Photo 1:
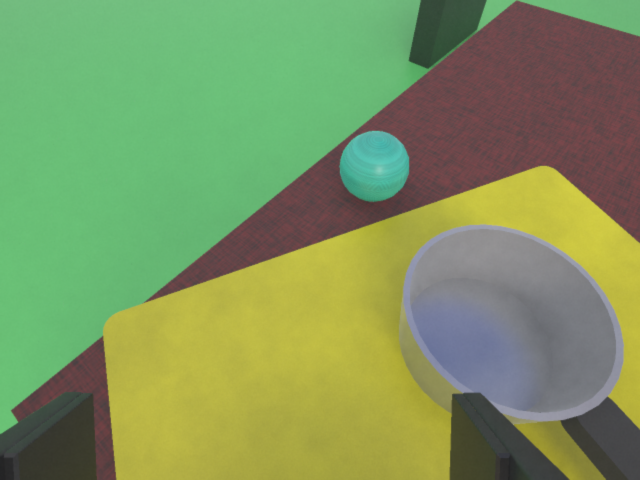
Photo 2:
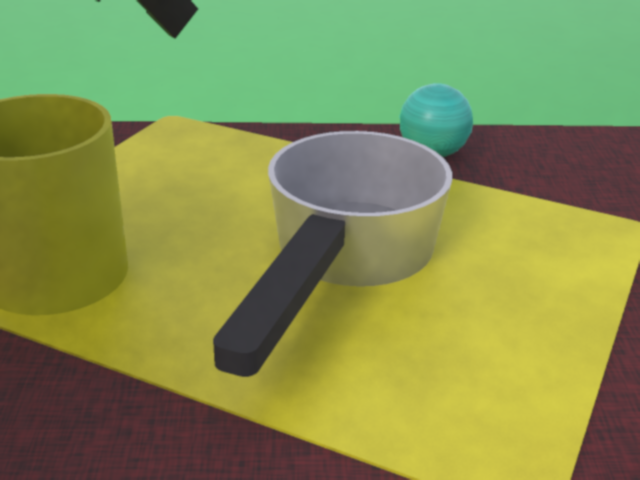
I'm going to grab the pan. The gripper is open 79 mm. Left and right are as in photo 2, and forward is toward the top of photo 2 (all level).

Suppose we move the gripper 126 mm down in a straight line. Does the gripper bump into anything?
Yes
